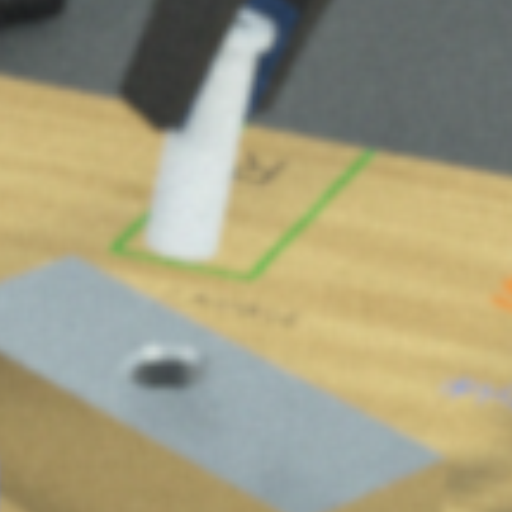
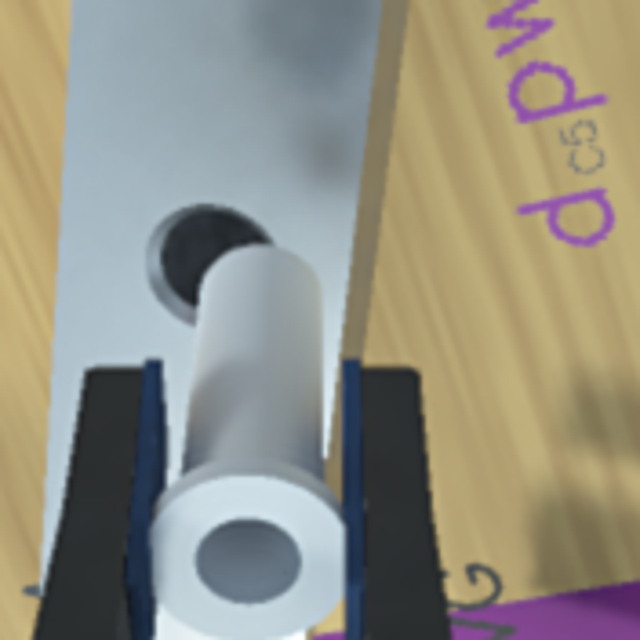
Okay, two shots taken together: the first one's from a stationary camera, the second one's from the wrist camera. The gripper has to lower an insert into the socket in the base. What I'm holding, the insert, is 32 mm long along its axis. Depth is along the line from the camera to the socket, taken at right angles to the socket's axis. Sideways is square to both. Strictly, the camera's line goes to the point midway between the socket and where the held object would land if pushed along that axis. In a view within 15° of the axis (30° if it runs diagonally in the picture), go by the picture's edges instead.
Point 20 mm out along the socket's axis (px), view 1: [170, 233]
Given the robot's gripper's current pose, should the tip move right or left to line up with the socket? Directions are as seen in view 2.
Left
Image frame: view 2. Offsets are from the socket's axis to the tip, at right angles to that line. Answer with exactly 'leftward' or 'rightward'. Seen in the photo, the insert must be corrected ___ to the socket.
leftward
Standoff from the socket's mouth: 14.0 mm
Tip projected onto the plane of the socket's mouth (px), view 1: [177, 337]
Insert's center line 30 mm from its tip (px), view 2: [249, 538]
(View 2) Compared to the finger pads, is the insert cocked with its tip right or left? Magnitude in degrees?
0°
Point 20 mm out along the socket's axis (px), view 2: [152, 383]
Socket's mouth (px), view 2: [213, 269]
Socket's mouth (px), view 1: [166, 367]
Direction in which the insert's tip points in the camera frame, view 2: [0.00, -0.43, 0.90]
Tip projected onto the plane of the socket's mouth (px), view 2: [296, 224]
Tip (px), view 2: [261, 299]
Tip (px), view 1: [180, 244]
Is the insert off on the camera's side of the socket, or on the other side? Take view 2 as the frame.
the camera's side
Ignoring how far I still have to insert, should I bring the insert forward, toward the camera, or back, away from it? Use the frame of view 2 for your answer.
I should bring it back.
